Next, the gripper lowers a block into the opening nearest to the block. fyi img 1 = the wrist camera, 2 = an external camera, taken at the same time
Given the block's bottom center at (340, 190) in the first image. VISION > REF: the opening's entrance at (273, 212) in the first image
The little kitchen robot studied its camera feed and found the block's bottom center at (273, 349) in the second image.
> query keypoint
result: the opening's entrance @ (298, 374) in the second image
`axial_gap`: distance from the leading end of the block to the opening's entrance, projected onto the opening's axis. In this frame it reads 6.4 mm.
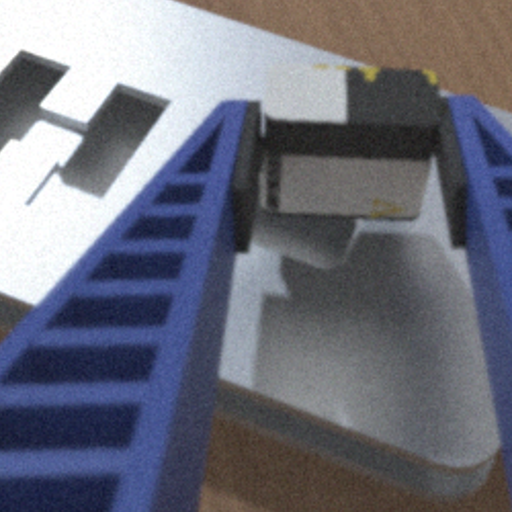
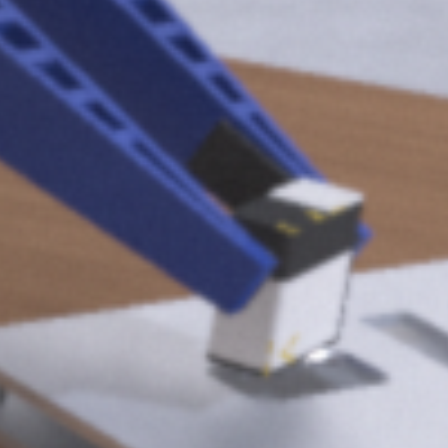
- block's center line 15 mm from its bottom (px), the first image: (349, 126)
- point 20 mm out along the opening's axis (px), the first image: (280, 123)
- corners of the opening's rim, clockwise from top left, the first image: (215, 159), (362, 211), (335, 269), (181, 212)
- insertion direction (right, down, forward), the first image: [-0.11, 0.71, 0.69]
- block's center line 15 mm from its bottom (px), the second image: (290, 250)
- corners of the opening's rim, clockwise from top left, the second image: (205, 369), (335, 349), (391, 379), (259, 400)
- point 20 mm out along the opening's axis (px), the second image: (325, 246)
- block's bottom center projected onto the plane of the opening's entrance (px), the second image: (264, 390)
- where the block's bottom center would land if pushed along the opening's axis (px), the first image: (336, 217)

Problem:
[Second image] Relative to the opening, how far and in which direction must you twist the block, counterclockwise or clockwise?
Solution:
Twist it 21° clockwise.

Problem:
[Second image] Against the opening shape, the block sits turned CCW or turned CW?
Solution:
CCW

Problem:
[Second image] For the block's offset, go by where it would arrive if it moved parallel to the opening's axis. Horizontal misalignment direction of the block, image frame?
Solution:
left

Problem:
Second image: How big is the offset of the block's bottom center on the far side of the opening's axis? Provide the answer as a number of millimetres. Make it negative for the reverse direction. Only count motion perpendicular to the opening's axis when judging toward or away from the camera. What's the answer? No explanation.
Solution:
-8.8

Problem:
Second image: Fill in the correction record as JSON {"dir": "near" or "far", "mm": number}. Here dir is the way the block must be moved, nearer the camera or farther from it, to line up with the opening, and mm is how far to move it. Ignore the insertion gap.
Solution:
{"dir": "far", "mm": 8.8}

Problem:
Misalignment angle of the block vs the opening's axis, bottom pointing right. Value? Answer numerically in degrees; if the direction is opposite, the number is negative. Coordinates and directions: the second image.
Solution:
2
